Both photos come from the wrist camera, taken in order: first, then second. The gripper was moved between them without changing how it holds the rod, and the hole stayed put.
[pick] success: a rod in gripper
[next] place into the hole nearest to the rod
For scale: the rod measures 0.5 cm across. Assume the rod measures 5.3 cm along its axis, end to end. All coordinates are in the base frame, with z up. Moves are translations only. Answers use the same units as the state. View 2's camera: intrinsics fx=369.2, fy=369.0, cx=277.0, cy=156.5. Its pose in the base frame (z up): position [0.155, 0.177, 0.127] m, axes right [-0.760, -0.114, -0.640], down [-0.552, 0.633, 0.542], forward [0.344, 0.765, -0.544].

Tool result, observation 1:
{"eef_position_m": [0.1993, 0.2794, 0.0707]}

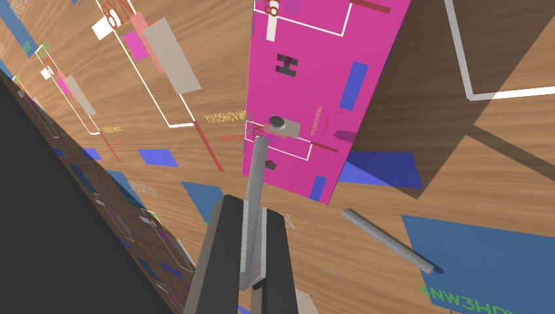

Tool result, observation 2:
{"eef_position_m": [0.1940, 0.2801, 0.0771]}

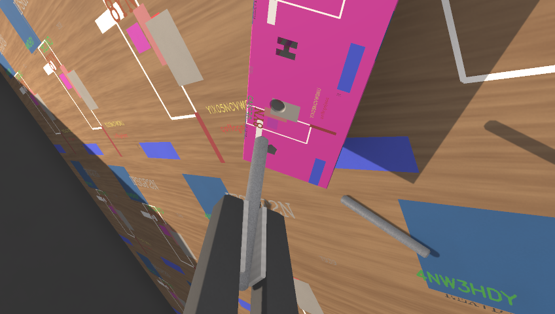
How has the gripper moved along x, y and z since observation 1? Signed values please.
[-0.0053, 0.0007, 0.0064]

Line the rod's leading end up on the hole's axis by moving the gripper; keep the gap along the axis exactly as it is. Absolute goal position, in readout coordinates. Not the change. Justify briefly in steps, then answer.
Now at [0.1940, 0.2801, 0.0771]
Move by [0.0005, -0.0007, 0.0002]
x: 0.1940 + 0.0005 = 0.1945
y: 0.2801 - 0.0007 = 0.2794
z: 0.0771 + 0.0002 = 0.0773
Answer: [0.1945, 0.2794, 0.0773]
